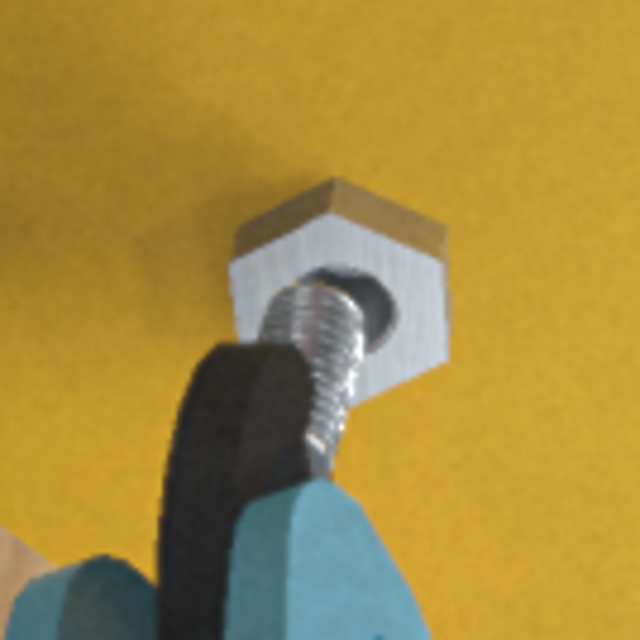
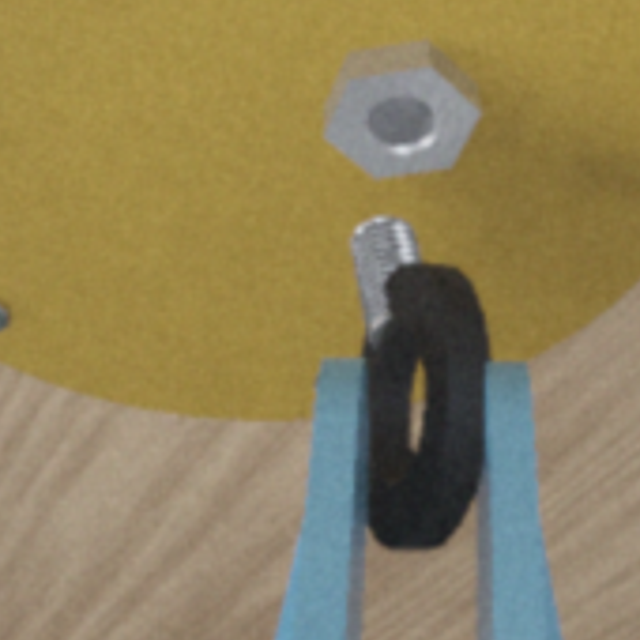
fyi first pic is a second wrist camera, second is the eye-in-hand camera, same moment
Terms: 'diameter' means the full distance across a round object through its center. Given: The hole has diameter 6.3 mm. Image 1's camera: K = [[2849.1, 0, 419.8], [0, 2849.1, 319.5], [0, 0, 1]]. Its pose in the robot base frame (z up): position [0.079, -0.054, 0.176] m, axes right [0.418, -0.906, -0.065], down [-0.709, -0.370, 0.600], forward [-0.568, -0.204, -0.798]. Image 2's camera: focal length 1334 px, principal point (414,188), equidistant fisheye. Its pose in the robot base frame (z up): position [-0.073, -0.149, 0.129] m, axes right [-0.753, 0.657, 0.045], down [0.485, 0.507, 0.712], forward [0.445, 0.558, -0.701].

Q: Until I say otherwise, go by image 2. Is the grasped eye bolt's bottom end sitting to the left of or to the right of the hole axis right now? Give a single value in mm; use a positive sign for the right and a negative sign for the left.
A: -2.2
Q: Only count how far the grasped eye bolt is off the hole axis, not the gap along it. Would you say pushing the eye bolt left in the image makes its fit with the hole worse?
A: Yes
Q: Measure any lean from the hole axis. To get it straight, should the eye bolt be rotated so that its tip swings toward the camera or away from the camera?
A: Toward the camera
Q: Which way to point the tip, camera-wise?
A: Toward the camera.
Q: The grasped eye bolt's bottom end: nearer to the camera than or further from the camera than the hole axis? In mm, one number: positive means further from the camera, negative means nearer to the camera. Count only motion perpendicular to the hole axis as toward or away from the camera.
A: +5.7
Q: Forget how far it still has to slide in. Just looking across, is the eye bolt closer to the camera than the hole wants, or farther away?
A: farther away
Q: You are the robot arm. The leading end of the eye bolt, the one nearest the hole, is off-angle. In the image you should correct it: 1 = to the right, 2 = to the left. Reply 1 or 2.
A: 1
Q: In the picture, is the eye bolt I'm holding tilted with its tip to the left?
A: Yes
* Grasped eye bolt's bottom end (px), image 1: (316,320)
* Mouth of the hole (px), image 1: (339,312)
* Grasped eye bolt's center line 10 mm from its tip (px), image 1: (283,442)
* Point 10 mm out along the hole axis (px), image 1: (324,416)
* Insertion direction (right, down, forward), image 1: [0.07, -0.60, 0.80]
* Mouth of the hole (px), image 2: (401,124)
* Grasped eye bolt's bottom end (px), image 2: (383,238)
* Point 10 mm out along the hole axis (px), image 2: (406,203)
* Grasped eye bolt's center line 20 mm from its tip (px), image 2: (418,413)
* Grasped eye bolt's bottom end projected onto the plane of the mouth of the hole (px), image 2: (380,169)
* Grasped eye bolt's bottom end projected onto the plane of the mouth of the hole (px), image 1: (330,230)
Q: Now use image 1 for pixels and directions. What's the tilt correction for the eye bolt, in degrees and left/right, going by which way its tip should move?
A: 4° left
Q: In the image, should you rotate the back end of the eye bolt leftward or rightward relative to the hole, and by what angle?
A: Rightward, 4°
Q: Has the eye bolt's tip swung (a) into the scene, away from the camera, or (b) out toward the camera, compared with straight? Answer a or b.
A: b
